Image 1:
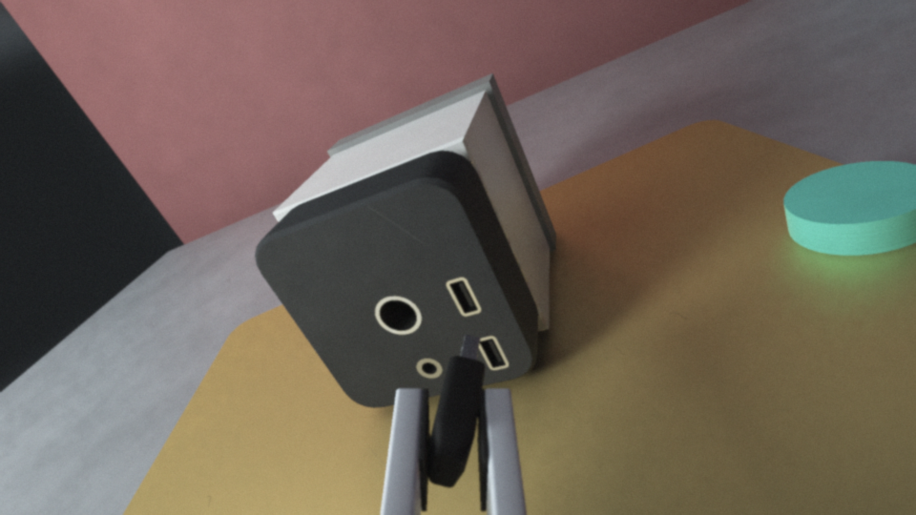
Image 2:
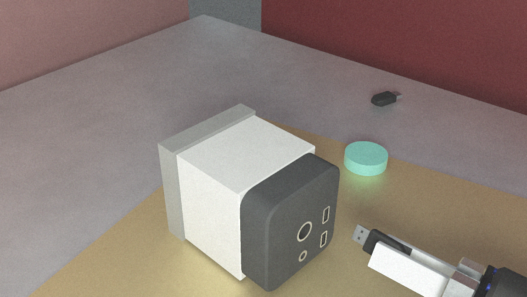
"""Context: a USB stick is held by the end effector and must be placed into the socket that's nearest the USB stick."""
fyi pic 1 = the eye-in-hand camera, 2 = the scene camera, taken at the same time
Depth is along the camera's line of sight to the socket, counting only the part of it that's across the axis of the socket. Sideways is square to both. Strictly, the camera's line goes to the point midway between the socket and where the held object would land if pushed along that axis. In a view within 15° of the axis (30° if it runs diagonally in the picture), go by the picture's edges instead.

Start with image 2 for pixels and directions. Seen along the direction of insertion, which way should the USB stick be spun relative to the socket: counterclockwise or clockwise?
It should be spun counterclockwise.

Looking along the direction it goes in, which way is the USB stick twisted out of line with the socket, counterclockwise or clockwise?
It's twisted 34° clockwise out of line.

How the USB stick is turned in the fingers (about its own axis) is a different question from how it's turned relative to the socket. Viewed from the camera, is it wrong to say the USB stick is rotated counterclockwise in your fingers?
Yes

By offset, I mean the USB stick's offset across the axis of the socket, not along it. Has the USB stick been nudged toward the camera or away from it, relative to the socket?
Away from it
